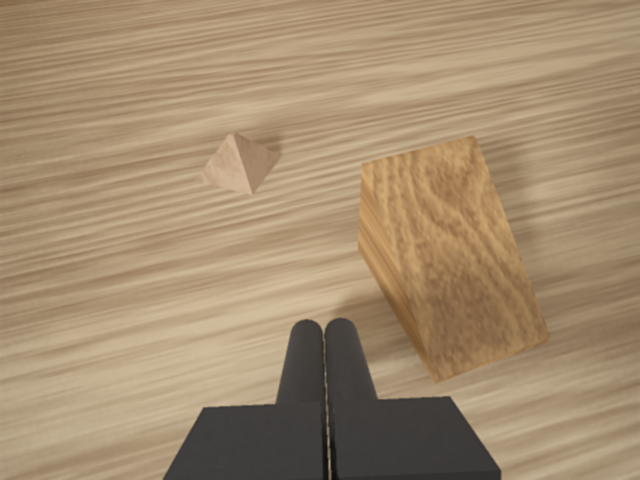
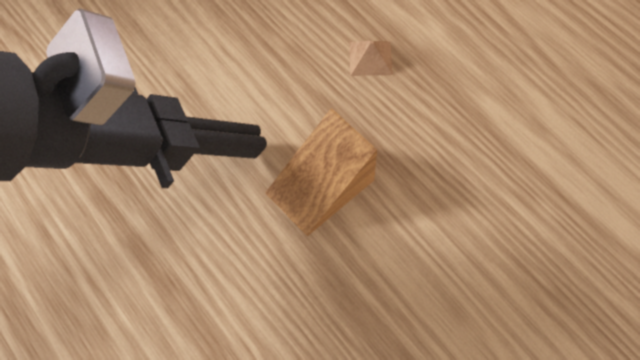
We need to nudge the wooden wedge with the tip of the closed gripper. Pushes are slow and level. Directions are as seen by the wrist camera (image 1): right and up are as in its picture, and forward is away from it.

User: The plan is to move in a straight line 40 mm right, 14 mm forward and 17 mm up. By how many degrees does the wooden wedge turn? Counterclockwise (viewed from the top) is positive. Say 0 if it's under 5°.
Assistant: 25
